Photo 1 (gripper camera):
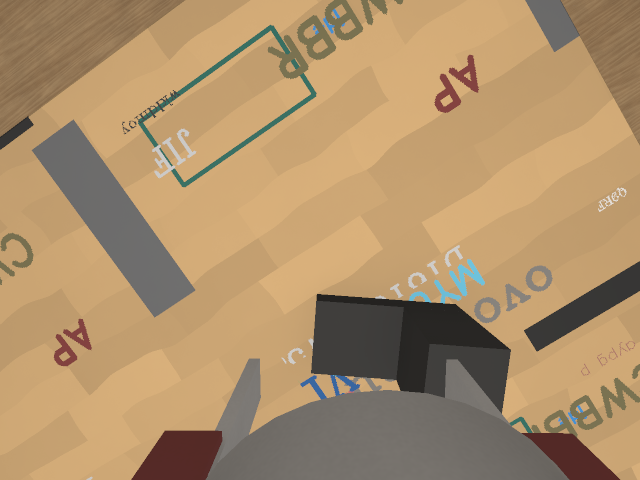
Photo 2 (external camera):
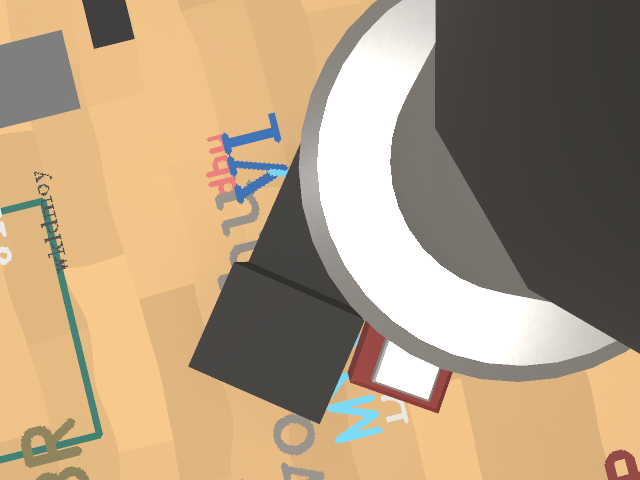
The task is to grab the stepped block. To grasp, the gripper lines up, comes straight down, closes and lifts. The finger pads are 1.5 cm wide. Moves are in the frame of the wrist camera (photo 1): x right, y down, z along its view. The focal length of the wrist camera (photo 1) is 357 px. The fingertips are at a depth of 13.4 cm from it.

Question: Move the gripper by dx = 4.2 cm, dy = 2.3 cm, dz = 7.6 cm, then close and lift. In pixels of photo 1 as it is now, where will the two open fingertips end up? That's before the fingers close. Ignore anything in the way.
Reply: [353, 367] and [471, 367]

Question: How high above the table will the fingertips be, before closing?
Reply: 4.2 cm

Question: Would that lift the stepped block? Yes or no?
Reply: No

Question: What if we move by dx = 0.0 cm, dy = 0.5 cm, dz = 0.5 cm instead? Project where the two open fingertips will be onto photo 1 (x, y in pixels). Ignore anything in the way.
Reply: [262, 385] and [440, 385]

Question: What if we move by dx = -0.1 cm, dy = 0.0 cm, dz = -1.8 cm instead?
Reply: [248, 397] and [459, 398]

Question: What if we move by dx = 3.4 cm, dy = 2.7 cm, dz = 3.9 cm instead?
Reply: [344, 401] and [487, 402]

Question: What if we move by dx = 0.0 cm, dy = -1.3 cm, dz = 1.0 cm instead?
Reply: [264, 335] and [436, 336]

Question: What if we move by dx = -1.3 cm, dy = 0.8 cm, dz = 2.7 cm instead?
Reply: [242, 370] and [395, 371]

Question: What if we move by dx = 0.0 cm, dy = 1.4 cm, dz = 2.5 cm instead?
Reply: [270, 387] and [425, 388]

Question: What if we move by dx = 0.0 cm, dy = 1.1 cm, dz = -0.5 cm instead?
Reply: [258, 413] and [449, 414]

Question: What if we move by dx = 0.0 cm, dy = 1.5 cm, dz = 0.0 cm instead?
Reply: [260, 415] and [444, 416]
